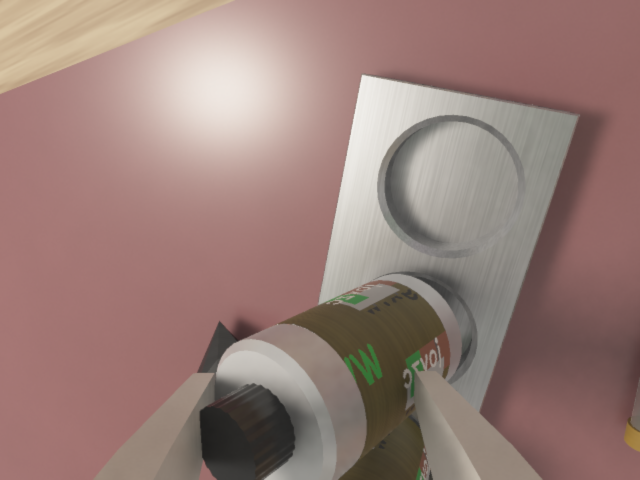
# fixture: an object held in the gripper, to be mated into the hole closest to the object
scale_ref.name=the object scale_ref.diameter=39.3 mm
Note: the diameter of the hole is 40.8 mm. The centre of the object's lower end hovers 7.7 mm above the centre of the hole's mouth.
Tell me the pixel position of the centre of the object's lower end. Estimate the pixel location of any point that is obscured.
[407, 330]
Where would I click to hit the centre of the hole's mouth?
[409, 333]
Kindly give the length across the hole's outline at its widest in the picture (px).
122
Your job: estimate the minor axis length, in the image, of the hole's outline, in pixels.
105
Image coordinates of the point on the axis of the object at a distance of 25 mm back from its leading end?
[364, 359]
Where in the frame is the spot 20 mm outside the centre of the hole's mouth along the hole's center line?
[397, 361]
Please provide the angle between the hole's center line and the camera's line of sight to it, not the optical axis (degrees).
27
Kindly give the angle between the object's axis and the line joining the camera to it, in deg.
37
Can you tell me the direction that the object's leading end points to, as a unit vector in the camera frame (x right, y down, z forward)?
[0.63, -0.19, 0.75]
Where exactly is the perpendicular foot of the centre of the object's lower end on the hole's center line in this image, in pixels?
[405, 343]
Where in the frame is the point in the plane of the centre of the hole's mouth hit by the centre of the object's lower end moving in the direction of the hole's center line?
[411, 321]
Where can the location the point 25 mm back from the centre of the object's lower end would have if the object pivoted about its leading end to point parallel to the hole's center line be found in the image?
[391, 368]
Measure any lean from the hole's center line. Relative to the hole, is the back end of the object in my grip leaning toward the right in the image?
No
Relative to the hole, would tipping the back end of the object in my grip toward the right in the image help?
Yes
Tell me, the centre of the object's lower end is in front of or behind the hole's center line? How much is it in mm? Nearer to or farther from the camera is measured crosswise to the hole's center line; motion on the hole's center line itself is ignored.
4.6 mm in front
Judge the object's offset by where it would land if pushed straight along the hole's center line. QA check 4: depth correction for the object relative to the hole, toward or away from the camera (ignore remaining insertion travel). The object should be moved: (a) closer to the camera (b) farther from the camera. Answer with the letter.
b
